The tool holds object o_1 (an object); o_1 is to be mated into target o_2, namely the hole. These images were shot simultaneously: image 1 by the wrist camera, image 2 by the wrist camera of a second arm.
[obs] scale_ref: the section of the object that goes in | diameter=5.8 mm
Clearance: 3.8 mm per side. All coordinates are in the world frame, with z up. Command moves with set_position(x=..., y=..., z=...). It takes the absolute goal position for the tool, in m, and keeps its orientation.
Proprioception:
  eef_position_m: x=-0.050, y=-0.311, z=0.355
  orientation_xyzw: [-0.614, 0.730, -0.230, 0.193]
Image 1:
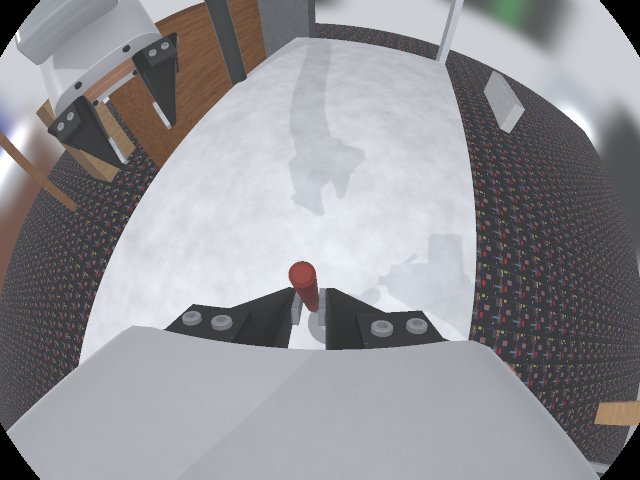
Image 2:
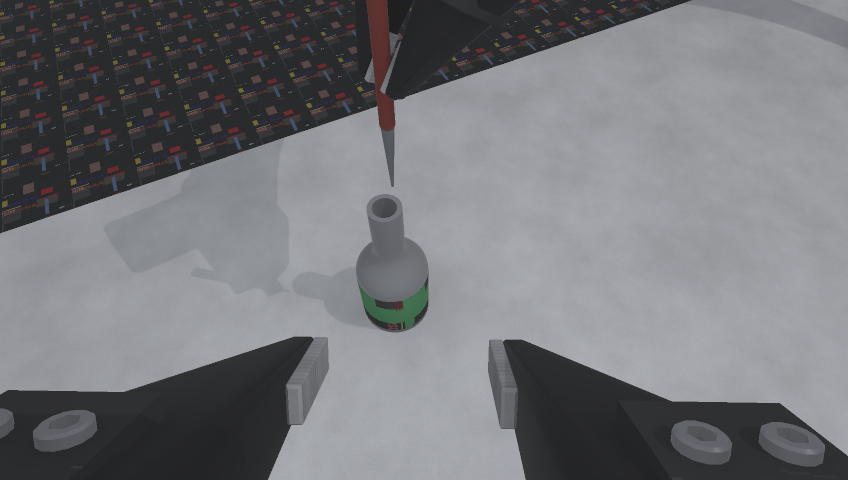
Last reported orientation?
[-0.614, 0.730, -0.230, 0.193]
